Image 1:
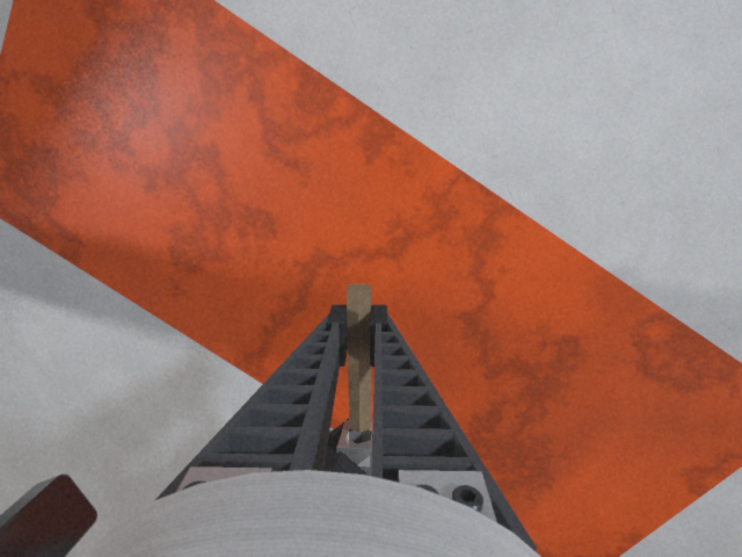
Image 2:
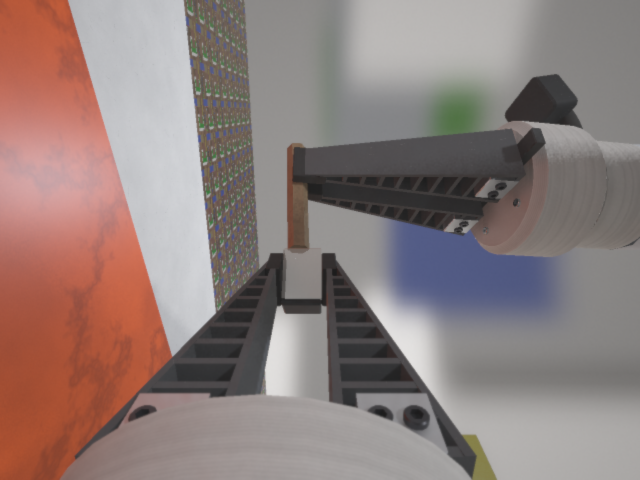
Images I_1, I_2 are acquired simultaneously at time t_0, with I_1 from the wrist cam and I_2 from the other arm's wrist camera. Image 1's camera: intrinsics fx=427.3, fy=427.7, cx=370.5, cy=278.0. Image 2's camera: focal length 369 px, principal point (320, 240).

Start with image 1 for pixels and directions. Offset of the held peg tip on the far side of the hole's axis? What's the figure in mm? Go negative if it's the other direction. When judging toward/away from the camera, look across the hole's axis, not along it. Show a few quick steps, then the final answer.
Image 1: tip at (360, 424), hole at (359, 434)
Image 2: tip at (298, 249), hole at (303, 254)
Let g be the gap along the axis, d the offset away from image 1's camera, and s the offset to the right in image 1
s ≈ 0.5 mm
In image 1 it looks 4.3 mm out along the axis: 0.78 g + 0.62 d = 4.3
In image 2 it looks -2.7 mm across the axis (right is positive): -0.99 d - 0.13 s = -2.7
Solving: g = 3.4 mm, d = 2.7 mm
=> +2.7

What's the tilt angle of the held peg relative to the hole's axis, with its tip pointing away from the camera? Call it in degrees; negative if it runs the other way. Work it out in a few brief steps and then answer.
If it were straight, the held peg would be seen about 53° from end-on
It's seen about 55° from end-on
Its back end leans 55 - 53 = 2° away from the camera, so its tip points toward the camera
=> -2

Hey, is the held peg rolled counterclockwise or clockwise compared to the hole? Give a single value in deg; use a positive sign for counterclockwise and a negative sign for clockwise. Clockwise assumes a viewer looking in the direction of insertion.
+7

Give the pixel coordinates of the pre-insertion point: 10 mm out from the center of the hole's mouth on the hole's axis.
(359, 416)

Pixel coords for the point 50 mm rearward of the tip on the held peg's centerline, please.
(359, 327)

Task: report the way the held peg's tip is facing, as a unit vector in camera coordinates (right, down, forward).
[0.00, 0.96, 0.28]

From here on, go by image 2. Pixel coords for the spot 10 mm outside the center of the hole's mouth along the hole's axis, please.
(303, 238)

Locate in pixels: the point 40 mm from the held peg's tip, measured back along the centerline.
(297, 187)

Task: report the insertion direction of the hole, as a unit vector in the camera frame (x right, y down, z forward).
[0.00, 0.89, -0.45]

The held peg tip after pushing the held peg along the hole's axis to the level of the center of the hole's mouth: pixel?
(298, 254)

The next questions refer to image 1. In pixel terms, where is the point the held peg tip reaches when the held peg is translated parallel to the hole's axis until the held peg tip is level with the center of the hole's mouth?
(360, 430)
